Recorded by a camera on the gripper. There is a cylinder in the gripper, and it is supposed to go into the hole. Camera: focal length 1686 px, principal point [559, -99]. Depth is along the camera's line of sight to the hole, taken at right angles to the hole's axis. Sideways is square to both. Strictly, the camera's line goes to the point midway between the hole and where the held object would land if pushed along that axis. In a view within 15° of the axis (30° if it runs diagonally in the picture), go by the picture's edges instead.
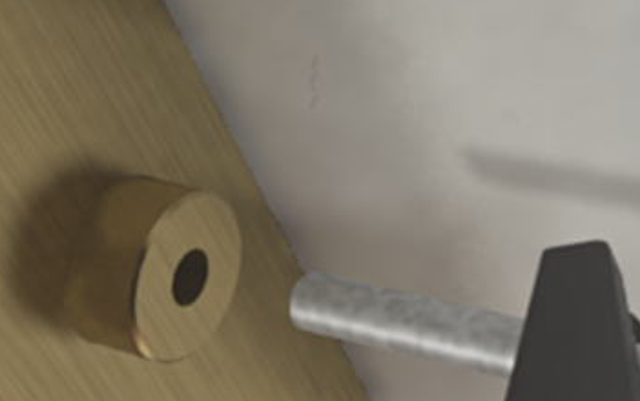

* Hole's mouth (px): [190, 277]
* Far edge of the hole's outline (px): [206, 281]
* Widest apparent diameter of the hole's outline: 61 px
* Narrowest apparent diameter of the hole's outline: 34 px
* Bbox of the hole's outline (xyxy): [171, 248, 209, 307]
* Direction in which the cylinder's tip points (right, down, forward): [-0.88, -0.08, 0.46]
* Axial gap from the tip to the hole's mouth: 12 mm
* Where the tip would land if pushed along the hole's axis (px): [193, 269]
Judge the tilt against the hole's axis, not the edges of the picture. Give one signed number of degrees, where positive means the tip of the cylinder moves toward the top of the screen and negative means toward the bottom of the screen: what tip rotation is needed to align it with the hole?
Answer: 2
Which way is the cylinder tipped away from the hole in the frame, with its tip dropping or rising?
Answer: dropping
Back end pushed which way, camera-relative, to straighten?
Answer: Away from the camera.
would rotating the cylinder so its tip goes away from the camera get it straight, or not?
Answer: no
